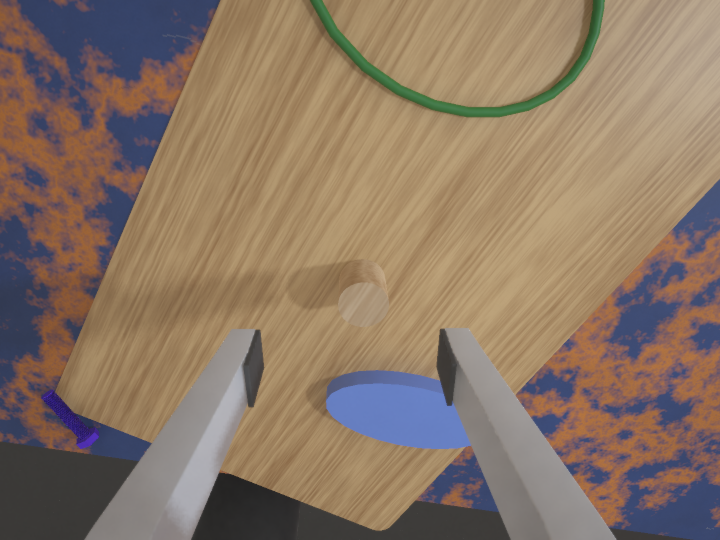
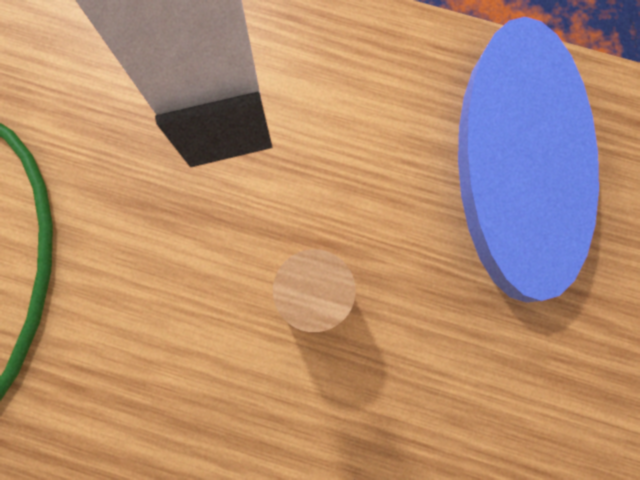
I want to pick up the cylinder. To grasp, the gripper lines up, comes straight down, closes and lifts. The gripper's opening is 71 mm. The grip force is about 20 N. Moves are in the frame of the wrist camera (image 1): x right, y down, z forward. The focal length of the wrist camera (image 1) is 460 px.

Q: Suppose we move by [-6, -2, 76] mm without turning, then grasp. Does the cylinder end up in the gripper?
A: No

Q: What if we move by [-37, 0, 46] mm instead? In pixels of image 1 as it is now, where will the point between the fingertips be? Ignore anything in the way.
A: [278, 332]
